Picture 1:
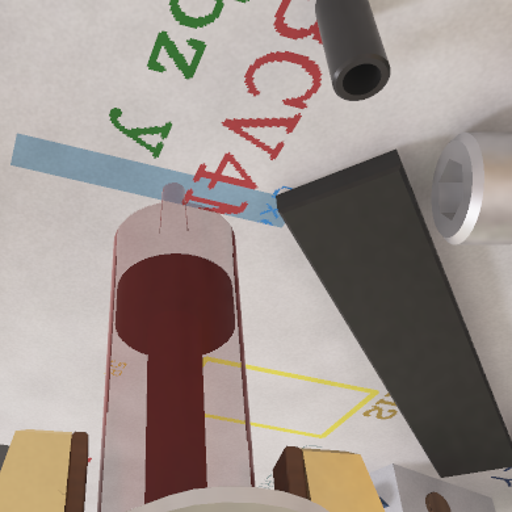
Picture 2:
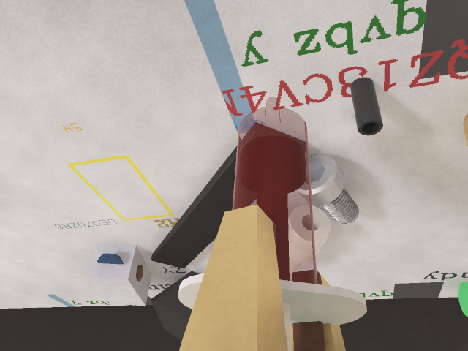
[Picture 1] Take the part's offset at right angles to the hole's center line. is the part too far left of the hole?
yes
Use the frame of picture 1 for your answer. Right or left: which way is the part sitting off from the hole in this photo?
left
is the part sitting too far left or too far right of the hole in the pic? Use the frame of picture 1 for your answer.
too far left
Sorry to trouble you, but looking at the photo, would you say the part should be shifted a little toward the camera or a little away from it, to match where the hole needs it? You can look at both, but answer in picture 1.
toward
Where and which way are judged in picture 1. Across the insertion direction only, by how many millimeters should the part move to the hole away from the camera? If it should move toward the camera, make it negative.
-13.6 mm
